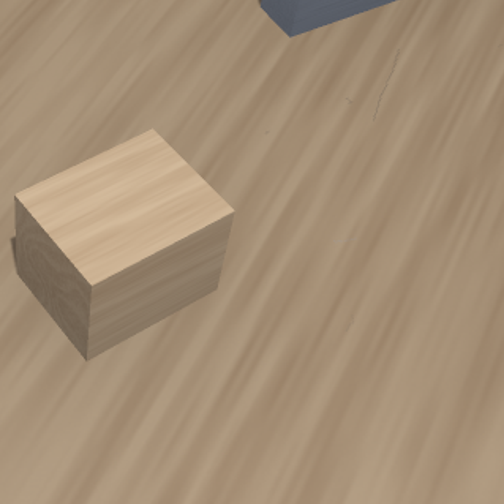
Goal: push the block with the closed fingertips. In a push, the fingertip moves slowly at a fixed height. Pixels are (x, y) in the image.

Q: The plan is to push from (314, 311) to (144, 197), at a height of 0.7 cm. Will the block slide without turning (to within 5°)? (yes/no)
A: no

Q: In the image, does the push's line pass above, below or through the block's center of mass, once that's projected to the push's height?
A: Above it

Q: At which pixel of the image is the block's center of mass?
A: (119, 243)

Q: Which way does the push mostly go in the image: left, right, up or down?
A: left
